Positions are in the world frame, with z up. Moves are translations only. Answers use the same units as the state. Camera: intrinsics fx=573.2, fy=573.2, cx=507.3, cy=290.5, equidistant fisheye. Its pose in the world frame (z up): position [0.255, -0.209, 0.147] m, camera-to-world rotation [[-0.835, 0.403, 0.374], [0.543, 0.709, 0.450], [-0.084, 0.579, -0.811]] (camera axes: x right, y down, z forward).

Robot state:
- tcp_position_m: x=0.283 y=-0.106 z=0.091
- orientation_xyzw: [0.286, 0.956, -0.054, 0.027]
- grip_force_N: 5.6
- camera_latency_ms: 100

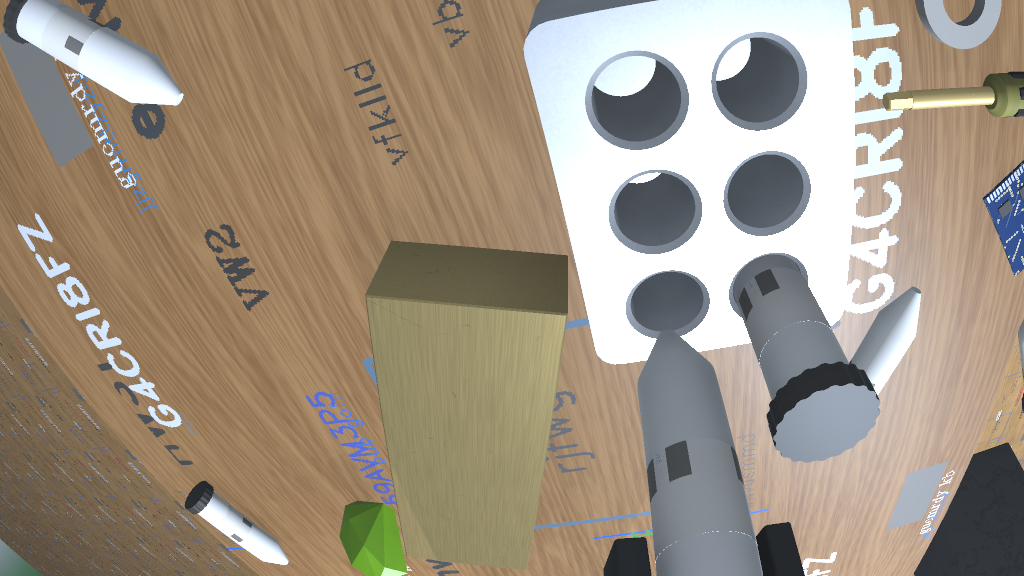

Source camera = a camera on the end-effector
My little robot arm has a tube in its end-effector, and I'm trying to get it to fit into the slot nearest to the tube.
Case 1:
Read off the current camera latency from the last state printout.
100 ms
